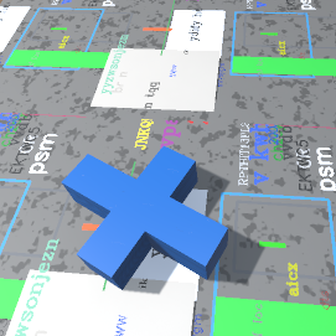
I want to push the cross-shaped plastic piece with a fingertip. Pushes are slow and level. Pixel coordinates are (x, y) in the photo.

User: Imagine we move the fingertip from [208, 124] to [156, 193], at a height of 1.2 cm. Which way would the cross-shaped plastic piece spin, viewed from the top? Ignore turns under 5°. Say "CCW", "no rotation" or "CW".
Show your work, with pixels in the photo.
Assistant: In the photo, it goes mostly down.
The center of mass is at [144, 213].
The push's line passes through the center of mass.
Pushing down, through the center of mass, slides it with almost no turn.
Answer: no rotation
